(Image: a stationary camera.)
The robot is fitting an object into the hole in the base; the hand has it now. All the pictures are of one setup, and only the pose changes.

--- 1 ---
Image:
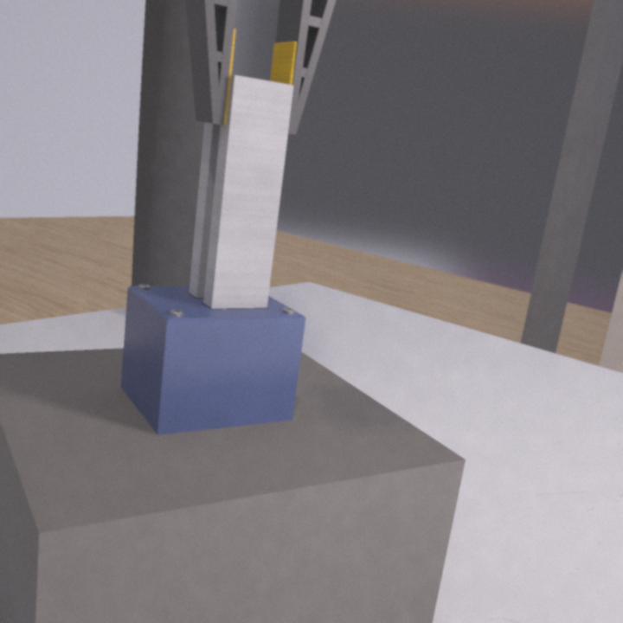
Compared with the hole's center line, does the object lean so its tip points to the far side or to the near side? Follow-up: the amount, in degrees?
0 degrees

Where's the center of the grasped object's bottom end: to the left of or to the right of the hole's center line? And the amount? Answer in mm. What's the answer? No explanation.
0.0 mm

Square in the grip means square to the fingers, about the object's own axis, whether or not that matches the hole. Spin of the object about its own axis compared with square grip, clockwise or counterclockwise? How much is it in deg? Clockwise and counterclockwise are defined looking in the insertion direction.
0 degrees

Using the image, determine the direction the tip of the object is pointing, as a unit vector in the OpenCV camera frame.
[-0.13, 0.96, 0.25]

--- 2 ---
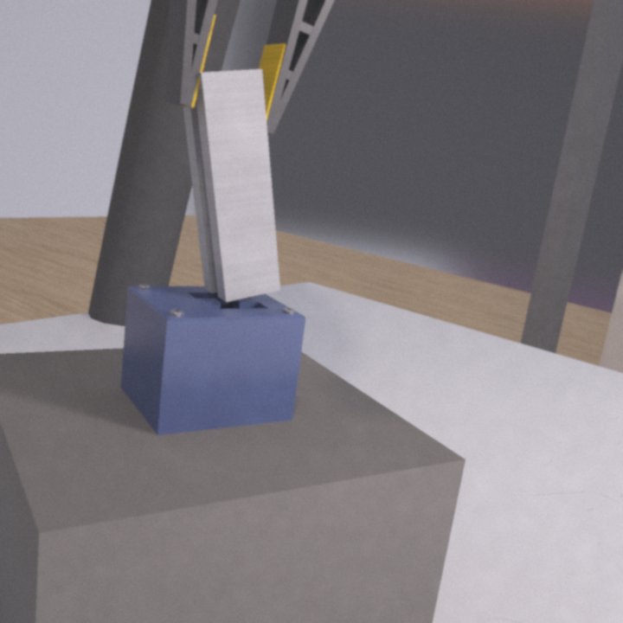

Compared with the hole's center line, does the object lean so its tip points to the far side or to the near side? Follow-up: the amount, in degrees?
far side, 3 degrees

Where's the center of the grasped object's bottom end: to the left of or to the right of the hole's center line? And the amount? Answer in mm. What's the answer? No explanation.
right, 5.6 mm

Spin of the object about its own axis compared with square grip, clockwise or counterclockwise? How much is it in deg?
clockwise, 2 degrees

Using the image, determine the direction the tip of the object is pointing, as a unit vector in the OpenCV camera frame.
[0.07, 0.95, 0.31]
